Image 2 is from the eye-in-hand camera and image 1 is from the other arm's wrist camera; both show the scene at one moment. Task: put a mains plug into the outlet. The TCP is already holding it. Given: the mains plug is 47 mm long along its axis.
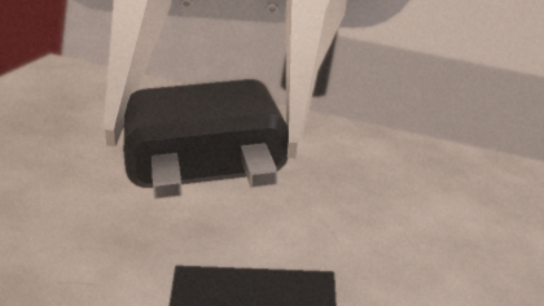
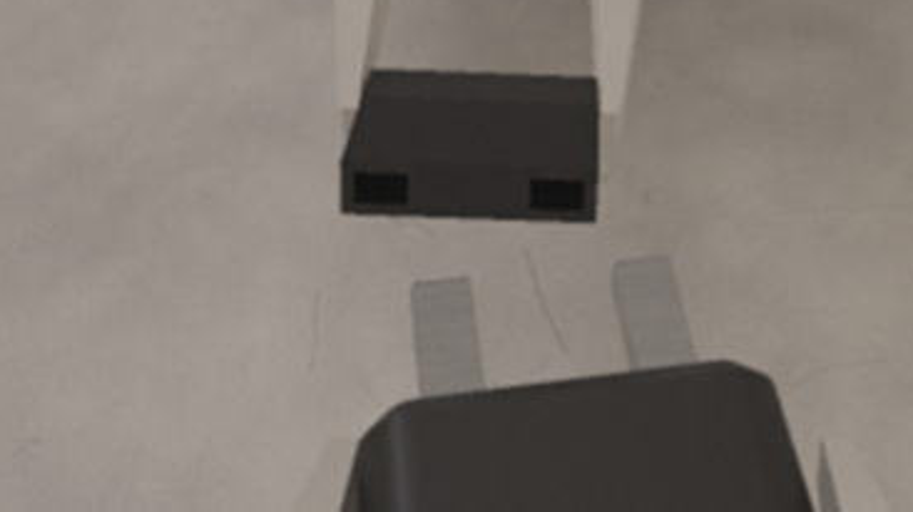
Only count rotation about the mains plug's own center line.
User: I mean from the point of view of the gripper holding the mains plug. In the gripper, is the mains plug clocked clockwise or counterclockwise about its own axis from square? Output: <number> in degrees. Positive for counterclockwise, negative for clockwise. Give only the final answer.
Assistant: -6

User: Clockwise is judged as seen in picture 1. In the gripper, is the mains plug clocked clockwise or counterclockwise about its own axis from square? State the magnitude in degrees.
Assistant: 6° counterclockwise

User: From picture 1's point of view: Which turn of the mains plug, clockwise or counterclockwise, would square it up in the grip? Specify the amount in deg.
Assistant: 6° clockwise
